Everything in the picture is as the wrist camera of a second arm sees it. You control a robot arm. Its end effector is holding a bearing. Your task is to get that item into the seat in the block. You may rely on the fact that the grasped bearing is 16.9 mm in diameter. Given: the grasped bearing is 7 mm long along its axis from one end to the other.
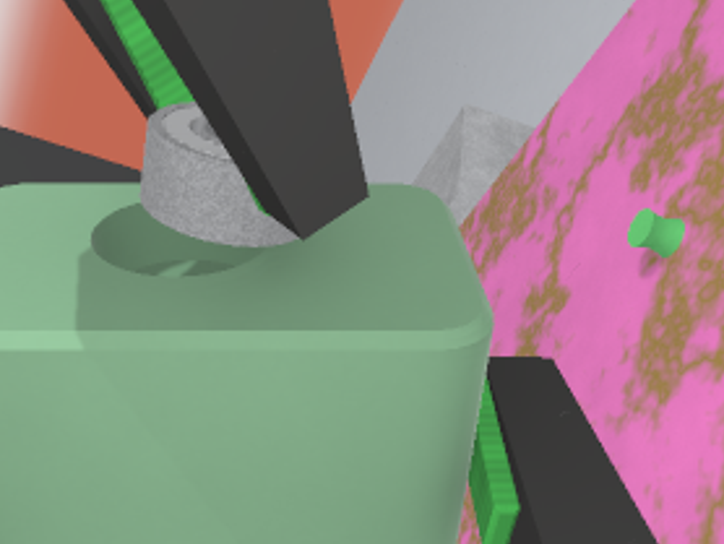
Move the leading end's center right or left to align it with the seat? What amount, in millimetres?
left, 4.4 mm
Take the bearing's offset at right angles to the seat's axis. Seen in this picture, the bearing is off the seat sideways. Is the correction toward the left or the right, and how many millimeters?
Toward the left, 4.4 mm
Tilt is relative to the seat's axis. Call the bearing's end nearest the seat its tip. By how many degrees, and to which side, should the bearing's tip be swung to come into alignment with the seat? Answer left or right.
10.1 degrees, right
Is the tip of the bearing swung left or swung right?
It's swung left.
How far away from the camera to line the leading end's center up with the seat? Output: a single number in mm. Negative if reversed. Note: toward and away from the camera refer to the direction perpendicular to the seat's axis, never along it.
-1.7
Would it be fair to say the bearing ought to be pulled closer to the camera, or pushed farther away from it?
pulled
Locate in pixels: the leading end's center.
[226, 206]
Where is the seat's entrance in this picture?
[182, 233]
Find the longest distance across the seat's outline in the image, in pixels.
181 px
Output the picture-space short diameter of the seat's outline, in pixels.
80 px
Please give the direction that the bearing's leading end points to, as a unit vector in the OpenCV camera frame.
[-0.18, 0.82, 0.54]
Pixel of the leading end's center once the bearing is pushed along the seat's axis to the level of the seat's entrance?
[227, 224]
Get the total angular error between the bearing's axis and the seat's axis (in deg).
10.1°
